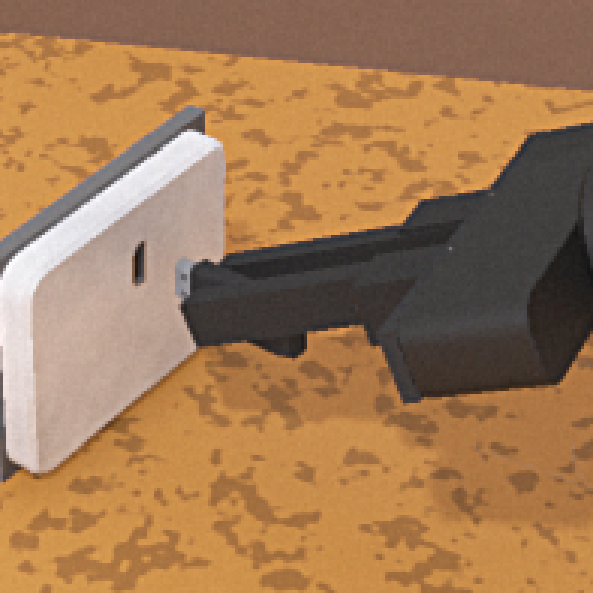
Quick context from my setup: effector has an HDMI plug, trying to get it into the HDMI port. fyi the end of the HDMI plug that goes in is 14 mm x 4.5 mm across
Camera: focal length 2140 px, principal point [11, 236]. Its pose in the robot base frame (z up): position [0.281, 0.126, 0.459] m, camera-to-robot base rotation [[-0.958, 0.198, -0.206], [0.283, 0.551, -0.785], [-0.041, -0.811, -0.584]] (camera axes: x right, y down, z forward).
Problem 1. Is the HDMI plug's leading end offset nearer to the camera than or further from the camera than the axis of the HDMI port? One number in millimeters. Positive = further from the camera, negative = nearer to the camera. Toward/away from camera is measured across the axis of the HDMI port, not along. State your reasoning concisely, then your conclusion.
Leading end at [178, 278], HDMI port at [139, 264]
Gap along the axis ≈ 10.3 mm
Pushed straight in, it lands at [152, 266]
Its miss has a component of 13.0 px further from the camera
Scale that way ≈ 1.56 px/mm
Offset = 13.0 / 1.56 = 8.3 mm
So: 8.3
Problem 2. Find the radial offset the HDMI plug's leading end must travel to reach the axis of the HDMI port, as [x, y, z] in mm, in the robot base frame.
[5.7, 3.7, 4.9]
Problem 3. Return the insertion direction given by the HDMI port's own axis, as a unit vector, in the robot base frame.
[0.55, -0.84, 0.00]
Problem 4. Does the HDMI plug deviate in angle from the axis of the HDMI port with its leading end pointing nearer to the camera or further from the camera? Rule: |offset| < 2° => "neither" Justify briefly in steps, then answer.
If it were straight, the HDMI plug would be seen about 61° from end-on
It's seen about 50° from end-on
Its rear end leans 61 - 50 = 11° nearer to the camera, so its leading end points further from the camera
So: Further
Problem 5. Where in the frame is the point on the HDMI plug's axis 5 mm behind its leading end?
[190, 283]
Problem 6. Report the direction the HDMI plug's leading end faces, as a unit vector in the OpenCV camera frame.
[-0.65, -0.30, 0.70]
